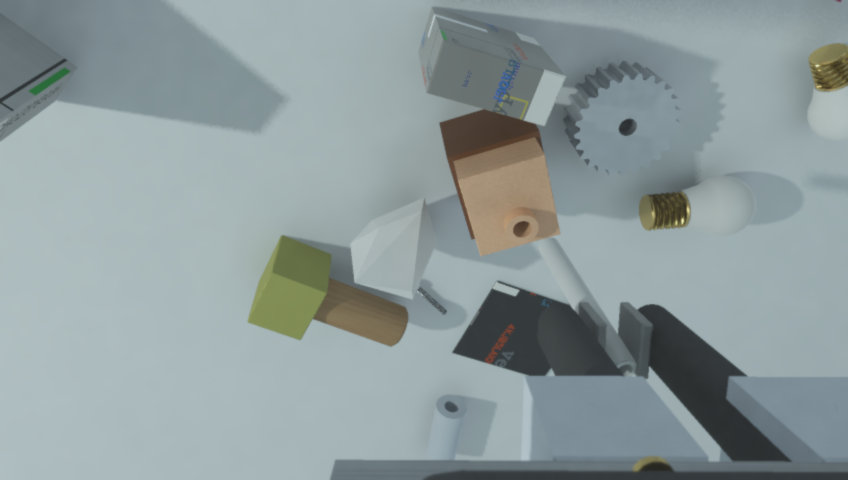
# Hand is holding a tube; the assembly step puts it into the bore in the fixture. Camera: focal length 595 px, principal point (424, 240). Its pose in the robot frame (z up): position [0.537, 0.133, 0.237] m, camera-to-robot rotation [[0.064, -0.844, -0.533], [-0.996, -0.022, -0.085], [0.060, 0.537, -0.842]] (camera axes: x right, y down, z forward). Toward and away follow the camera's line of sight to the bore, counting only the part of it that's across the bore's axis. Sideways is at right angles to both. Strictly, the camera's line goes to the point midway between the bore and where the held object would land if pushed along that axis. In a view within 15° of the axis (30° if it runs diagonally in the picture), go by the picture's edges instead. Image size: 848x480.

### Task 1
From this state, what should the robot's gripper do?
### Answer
Tilt the tube's rear end 5° left, pivoting on its tip. Shift the tube 5.9 mm left and 12.7 mm farther from the camera. Then guide it straight in.
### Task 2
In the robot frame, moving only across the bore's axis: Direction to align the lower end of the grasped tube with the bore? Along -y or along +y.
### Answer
-y
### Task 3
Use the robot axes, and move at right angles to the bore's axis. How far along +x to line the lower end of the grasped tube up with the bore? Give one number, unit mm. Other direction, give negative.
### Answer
-14.0
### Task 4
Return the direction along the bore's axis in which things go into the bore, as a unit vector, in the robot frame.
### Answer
[0.00, 0.00, -1.00]
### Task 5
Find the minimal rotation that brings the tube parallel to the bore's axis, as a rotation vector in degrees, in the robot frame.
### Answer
[-5, -1, 0]
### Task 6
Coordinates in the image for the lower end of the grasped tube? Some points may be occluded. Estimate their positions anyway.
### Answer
(548, 246)
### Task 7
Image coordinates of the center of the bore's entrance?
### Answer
(522, 229)
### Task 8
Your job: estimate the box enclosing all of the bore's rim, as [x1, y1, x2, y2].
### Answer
[512, 221, 532, 237]
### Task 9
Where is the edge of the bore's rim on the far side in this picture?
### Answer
(525, 236)
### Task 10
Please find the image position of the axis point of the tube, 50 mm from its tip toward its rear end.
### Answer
(617, 359)
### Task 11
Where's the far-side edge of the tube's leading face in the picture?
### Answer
(551, 253)
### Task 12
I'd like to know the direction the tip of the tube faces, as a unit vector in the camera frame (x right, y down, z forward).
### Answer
[-0.15, -0.53, 0.84]
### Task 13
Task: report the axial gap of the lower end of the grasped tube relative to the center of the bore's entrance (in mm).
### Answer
32.8 mm
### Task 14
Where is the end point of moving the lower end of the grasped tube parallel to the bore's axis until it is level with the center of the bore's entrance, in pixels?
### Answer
(526, 195)
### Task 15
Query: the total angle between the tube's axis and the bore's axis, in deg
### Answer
5°
